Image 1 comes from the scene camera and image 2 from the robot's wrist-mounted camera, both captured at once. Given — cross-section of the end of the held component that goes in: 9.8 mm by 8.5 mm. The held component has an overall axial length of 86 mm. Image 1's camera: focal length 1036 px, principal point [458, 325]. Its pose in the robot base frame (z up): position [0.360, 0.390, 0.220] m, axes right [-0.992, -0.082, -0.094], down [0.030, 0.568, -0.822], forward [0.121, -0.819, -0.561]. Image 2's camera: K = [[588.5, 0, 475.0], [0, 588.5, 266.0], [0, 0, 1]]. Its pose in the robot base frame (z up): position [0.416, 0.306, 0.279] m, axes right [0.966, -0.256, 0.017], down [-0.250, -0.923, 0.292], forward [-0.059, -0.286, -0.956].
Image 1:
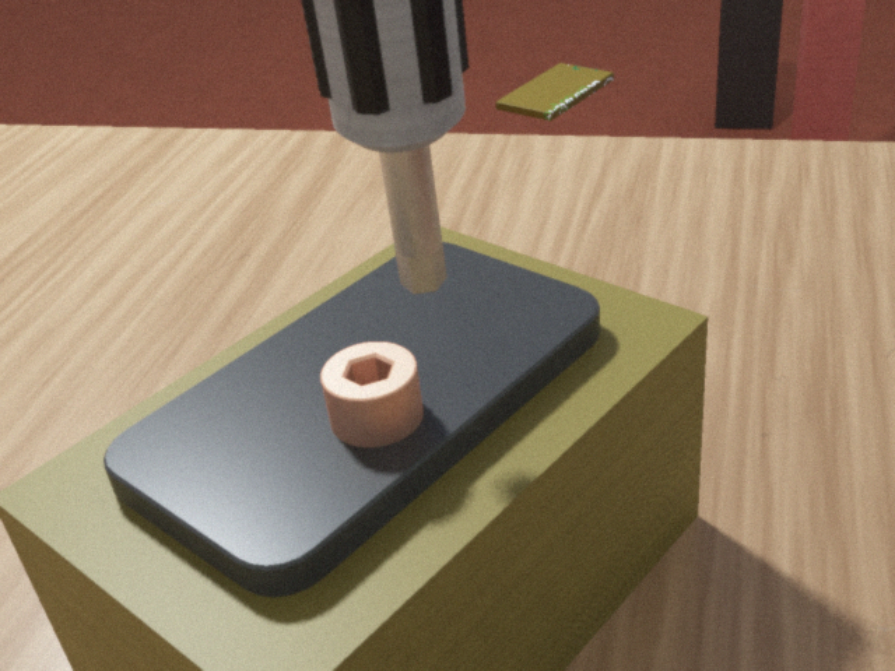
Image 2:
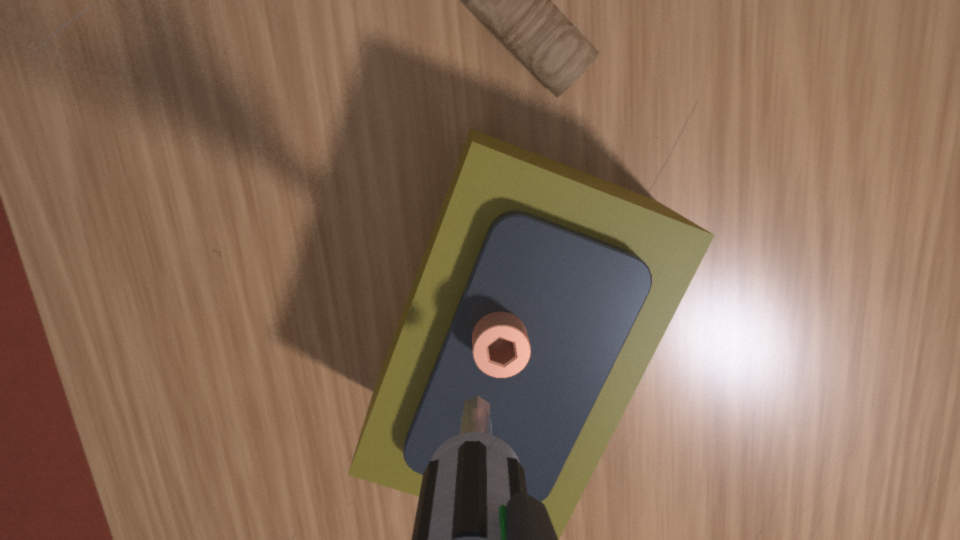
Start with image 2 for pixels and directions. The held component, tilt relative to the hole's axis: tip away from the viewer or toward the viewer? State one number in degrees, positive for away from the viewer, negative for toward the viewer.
5.1

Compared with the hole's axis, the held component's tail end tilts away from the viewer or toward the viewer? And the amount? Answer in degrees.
toward, 5.1°

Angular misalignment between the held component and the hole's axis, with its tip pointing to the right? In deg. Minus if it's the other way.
1.2

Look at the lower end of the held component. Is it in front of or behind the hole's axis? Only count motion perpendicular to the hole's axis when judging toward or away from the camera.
behind

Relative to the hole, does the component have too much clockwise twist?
Yes.

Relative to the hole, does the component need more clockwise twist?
No.
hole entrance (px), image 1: [368, 369]
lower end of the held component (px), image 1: [424, 282]
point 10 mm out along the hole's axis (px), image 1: [361, 330]
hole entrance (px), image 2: [501, 352]
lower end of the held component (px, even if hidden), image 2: [476, 408]
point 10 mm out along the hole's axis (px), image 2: [503, 365]
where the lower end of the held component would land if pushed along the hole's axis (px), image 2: [475, 387]
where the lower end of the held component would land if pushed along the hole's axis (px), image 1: [431, 337]

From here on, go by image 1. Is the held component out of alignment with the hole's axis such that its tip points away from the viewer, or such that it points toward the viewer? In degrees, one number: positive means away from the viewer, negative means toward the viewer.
5.1

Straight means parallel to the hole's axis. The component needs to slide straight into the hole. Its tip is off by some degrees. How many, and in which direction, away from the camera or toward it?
5.1 degrees, away from the camera.
